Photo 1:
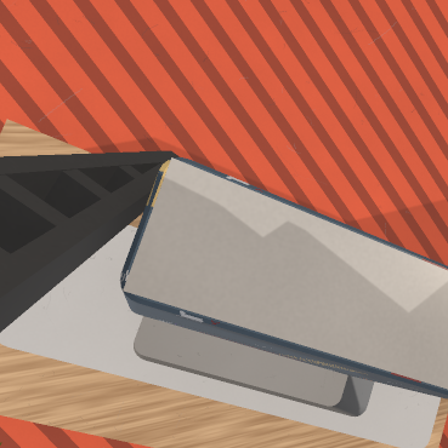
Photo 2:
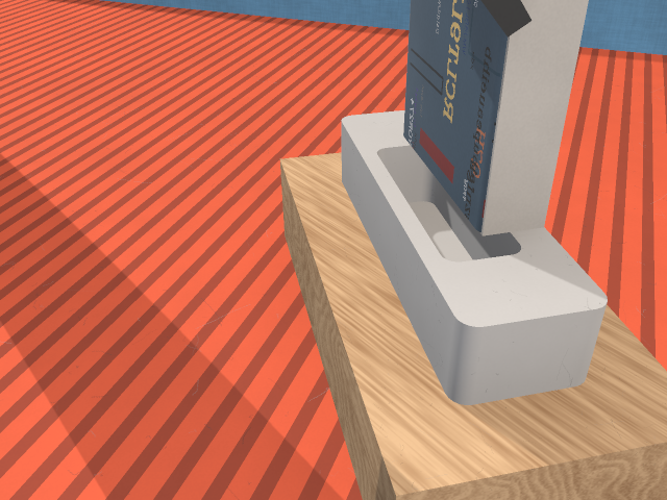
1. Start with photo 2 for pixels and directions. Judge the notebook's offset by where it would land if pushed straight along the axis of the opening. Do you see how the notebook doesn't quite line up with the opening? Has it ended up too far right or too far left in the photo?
It's ended up too far right.
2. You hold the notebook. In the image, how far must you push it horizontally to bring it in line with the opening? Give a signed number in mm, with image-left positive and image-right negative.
+7.8 mm
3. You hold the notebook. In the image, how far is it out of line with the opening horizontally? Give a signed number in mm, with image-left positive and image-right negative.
-7.8 mm
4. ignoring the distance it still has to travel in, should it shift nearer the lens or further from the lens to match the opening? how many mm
nearer the lens, 10.8 mm
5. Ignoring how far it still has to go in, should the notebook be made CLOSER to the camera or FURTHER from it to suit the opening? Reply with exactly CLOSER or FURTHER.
CLOSER
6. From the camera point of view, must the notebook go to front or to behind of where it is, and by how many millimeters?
To front, 10.8 mm
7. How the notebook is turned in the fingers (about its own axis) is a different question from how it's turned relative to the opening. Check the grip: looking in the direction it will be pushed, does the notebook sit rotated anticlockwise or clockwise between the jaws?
It sits rotated anticlockwise between the jaws.
